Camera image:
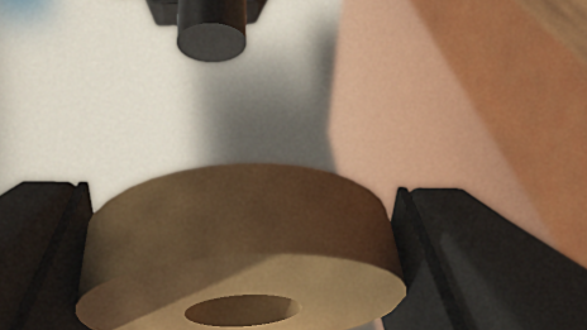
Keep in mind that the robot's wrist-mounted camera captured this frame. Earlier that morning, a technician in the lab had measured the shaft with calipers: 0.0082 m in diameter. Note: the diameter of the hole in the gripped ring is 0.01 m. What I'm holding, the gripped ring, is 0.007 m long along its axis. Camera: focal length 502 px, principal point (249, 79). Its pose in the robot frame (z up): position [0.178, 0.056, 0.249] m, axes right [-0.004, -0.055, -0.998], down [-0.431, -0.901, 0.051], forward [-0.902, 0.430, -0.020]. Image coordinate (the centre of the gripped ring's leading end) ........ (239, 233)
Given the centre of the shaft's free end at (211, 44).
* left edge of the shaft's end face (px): (176, 44)
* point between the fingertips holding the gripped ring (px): (242, 241)
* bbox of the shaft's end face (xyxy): [175, 23, 246, 63]
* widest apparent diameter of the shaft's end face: 71 px
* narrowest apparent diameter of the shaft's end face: 40 px
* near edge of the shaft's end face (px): (210, 23)
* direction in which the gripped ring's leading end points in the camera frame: [-0.06, -0.78, 0.63]
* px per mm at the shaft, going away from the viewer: 4.9
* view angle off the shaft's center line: 56°
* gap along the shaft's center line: 21.5 mm
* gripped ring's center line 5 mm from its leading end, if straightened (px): (240, 291)
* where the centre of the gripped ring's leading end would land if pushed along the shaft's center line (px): (236, 43)
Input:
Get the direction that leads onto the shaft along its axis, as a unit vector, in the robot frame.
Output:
[-0.08, 1.00, -0.03]
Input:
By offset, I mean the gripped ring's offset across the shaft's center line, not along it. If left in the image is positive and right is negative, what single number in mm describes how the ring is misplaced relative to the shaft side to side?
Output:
-2.8 mm
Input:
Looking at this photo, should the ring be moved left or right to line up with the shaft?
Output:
It should be moved left.
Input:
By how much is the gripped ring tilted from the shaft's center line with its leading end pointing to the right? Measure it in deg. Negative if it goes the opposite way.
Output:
-1
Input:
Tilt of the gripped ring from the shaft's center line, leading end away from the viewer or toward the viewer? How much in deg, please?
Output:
away, 9°
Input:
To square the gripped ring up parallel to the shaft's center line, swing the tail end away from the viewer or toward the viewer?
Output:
away
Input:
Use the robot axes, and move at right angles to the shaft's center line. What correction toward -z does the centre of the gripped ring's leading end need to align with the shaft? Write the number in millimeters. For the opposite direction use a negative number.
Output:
-2.8
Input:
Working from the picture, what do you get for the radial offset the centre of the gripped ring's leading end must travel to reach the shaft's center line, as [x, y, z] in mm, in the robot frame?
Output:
[-0.1, 0.1, 2.8]
